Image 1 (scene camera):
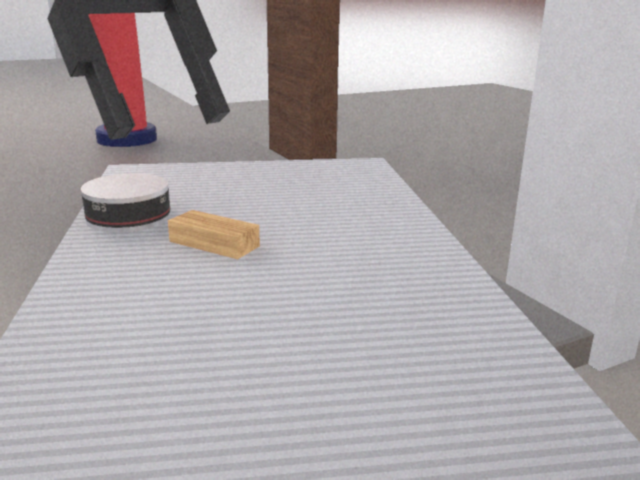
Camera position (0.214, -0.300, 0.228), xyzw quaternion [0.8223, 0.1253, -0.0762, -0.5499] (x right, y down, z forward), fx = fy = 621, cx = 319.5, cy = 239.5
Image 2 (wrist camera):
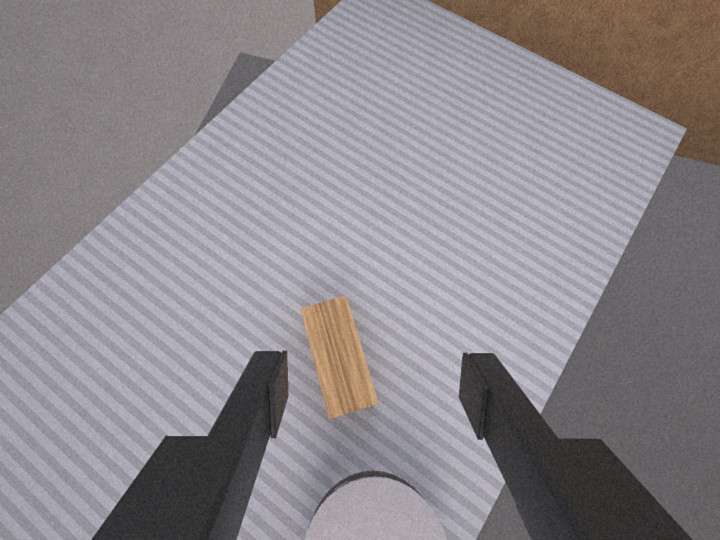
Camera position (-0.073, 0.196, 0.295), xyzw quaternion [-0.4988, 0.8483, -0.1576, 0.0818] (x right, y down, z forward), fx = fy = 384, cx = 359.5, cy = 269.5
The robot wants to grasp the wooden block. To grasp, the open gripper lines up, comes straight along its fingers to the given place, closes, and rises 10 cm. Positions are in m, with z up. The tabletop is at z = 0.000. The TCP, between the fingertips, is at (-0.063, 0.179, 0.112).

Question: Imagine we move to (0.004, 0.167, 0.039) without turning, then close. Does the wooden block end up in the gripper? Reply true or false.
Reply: false

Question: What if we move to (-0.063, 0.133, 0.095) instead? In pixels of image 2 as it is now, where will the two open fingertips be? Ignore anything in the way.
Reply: (372, 332) and (522, 334)

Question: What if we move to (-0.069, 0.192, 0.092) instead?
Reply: (275, 401) and (435, 402)

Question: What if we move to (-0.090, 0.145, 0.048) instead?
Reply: (372, 395) and (502, 396)

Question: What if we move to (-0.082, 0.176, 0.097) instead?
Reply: (313, 407) and (477, 409)

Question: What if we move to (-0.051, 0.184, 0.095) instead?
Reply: (272, 360) and (429, 361)

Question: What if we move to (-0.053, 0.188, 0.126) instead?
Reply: (253, 360) and (438, 361)

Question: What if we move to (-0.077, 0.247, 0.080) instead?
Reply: (185, 474) and (346, 475)

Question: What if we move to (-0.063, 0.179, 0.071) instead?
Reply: (299, 380) and (441, 381)
